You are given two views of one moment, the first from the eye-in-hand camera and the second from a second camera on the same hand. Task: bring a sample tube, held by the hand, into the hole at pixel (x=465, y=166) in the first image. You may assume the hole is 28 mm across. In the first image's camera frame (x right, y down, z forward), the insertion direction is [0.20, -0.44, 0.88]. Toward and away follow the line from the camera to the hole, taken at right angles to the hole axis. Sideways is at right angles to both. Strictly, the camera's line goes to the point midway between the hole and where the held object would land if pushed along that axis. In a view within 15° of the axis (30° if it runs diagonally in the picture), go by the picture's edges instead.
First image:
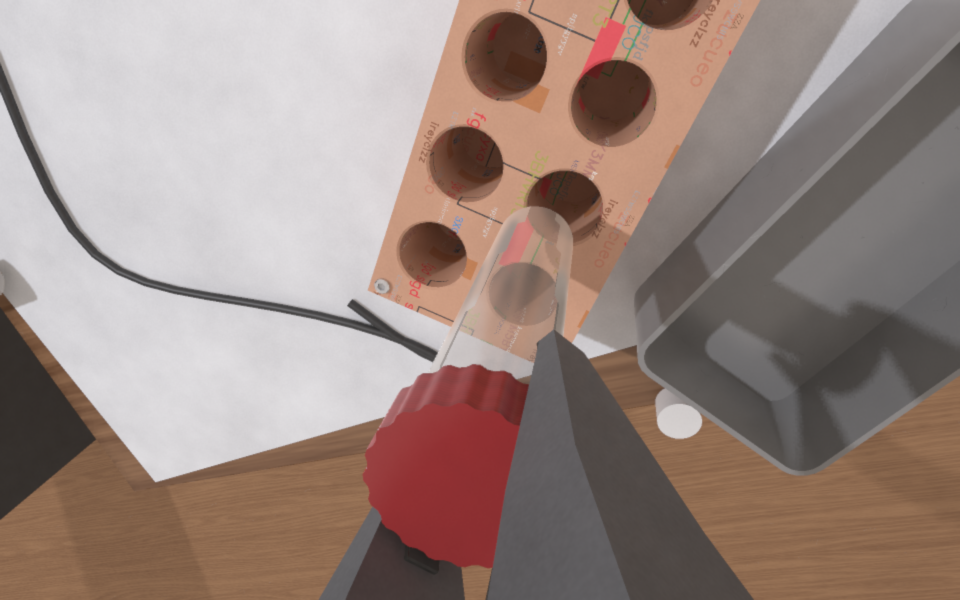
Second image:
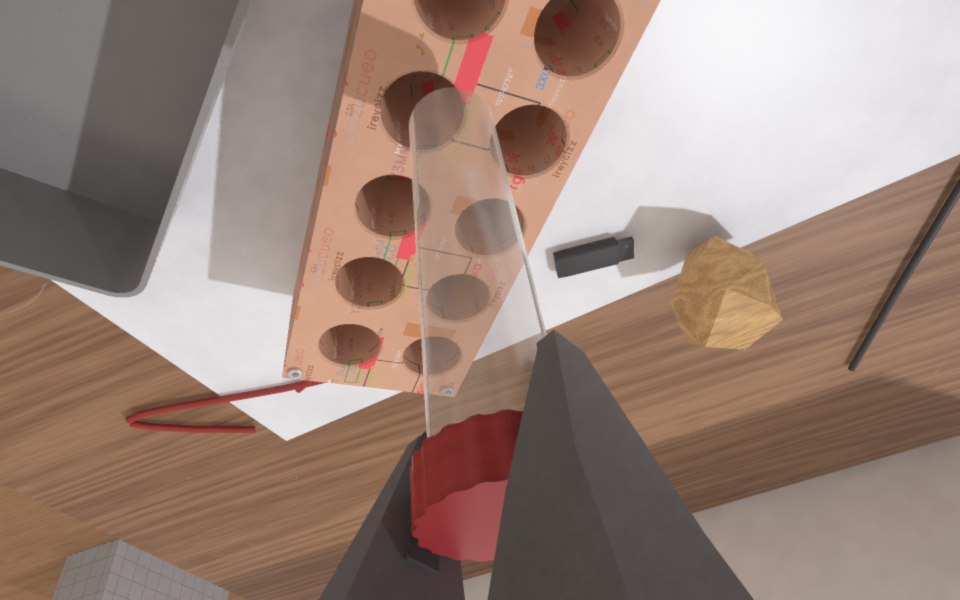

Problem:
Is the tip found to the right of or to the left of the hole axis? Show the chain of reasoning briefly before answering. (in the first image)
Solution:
Tip at [535, 242], hole at [465, 166]
Gap along the axis ≈ 20.9 mm
Pushed straight in, it lands at [541, 222]
Its miss has a component of 94.6 px to the right
Scale that way ≈ 2.71 px/mm
Offset = 94.6 / 2.71 = 34.9 mm
So: Right
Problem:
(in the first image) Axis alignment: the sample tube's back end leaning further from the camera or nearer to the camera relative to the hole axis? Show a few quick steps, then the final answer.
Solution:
Tip at [535, 242]
50 mm back along its center line: [518, 300]
If it were straight, that would be at [513, 308]
The difference has a component of 8.5 px nearer to the camera
At about 3.34 px/mm, that's 8.5 / 3.34 = 2.5 mm
Its back end leans asin(2.5 / 50) = 3° that way, so its tip points further from the camera
So: Nearer
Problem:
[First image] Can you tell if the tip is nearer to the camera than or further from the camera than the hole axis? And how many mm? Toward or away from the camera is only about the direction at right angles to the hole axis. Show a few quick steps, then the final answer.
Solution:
The first image: tip at [535, 242], hole at [465, 166]
The second image: tip at [451, 125], hole at [528, 142]
Let g be the gap along the axis, d the offset away from the first image's camera, and s the offset to the right in the first image
s ≈ 34.9 mm
In the first image it looks 2.1 mm out along the axis: 0.32 g + 0.92 d - 0.23 s = 2.1
In the second image it looks -13.8 mm out along the axis: 0.52 g - 0.55 d - 0.65 s = -13.8
Solving: g = 21.0 mm, d = 3.7 mm
So: Further, 3.7 mm
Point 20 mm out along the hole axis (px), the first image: [452, 180]
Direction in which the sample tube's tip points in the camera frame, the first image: [0.18, -0.40, 0.90]
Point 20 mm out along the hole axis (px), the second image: [540, 172]
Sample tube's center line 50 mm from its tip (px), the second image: [467, 231]
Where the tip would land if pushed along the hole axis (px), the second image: [445, 95]
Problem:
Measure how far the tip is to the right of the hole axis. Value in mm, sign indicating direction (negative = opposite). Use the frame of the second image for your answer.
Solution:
-22.5
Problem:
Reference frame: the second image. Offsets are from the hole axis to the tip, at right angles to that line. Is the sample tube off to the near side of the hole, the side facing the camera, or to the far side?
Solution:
near
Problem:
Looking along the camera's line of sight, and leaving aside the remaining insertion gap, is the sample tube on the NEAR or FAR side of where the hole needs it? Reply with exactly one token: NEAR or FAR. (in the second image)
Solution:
NEAR
